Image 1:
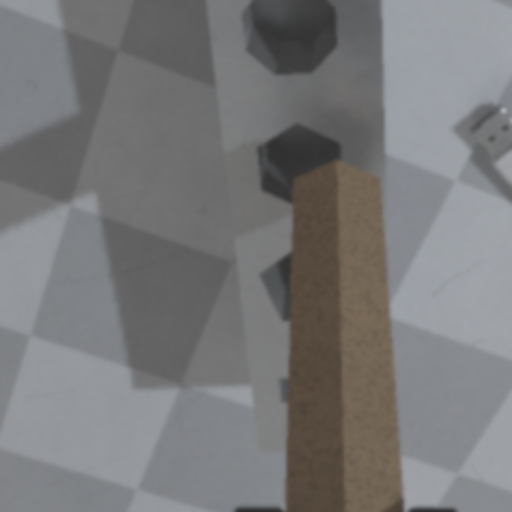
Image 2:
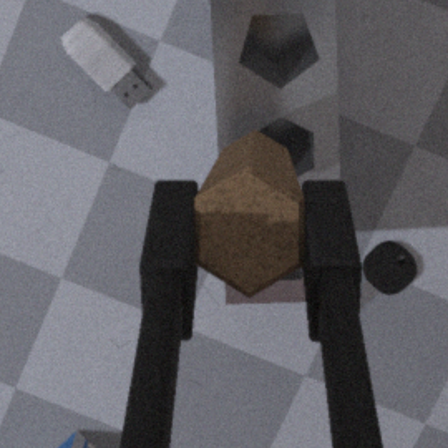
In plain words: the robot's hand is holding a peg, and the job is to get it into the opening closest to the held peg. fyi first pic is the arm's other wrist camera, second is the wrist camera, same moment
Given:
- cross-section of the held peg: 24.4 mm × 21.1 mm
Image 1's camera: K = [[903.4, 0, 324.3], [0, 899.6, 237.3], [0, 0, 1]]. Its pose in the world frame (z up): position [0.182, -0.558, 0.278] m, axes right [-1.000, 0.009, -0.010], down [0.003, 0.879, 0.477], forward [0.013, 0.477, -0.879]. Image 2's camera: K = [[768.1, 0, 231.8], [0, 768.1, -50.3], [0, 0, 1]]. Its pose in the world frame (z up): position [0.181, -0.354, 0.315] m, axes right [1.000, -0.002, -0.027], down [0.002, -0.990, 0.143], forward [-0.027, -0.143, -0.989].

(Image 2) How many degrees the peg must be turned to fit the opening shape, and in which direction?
2° counterclockwise
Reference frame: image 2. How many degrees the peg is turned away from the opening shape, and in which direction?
2° clockwise
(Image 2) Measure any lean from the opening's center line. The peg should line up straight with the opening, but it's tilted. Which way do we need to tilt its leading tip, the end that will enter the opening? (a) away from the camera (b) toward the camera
b
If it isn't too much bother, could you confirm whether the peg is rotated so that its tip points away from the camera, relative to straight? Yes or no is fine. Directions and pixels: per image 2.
Yes
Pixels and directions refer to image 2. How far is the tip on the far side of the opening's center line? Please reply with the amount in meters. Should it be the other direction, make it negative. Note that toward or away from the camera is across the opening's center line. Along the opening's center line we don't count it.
-0.0011
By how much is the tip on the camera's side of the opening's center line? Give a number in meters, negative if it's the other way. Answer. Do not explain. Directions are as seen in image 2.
0.0011
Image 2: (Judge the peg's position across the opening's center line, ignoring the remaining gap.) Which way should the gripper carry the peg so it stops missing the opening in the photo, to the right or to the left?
It should carry it to the right.
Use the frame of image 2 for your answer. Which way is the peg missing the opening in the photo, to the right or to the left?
It's missing it to the left.
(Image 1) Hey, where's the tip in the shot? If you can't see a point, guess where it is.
[336, 193]
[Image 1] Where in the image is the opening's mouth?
[300, 167]
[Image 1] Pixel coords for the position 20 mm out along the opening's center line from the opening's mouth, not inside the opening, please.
[297, 200]
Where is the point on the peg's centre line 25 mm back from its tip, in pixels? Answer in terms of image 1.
[338, 267]
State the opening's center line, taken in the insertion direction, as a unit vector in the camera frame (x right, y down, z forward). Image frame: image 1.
[0.01, -0.48, 0.88]
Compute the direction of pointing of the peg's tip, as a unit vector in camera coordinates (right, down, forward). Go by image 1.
[-0.01, -0.72, 0.69]
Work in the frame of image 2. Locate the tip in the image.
[255, 167]
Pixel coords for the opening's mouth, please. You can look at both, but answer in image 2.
[282, 151]
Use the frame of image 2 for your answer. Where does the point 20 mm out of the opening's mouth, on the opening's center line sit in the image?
[285, 176]
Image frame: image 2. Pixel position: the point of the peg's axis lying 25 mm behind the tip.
[254, 177]
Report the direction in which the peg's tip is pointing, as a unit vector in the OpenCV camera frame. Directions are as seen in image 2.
[0.04, 0.16, 0.99]
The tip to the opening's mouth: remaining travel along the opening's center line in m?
0.0149 m
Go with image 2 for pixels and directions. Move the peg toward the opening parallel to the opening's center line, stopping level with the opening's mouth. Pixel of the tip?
[255, 149]
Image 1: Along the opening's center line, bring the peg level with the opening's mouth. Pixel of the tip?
[336, 169]
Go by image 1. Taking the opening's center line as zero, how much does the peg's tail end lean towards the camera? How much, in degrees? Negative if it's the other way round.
-18
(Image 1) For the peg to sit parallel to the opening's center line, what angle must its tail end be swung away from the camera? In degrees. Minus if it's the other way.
-18
